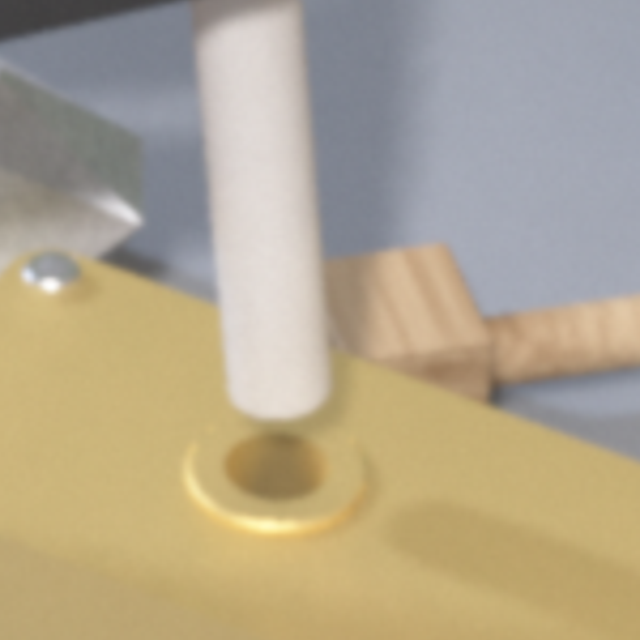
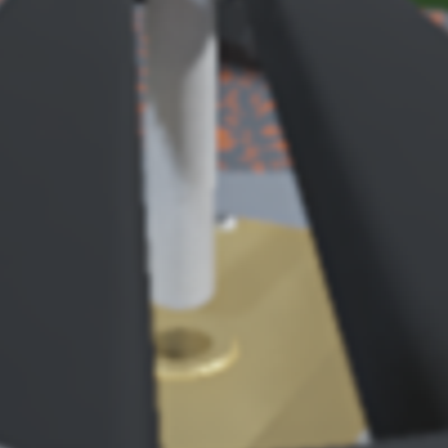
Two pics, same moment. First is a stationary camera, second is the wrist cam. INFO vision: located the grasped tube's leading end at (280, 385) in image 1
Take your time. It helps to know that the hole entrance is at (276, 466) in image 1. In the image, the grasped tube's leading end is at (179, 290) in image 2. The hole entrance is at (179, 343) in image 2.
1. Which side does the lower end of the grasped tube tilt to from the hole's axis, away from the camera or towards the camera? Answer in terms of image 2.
Away

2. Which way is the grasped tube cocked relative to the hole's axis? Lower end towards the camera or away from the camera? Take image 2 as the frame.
Away
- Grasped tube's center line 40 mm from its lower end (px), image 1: (251, 66)
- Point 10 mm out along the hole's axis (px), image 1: (281, 391)
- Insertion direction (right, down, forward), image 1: [0.00, 0.70, 0.71]
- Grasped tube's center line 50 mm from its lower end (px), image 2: (179, 22)
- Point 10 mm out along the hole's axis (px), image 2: (179, 294)
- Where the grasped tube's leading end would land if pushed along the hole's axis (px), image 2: (180, 344)
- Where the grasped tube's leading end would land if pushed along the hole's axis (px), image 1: (275, 467)
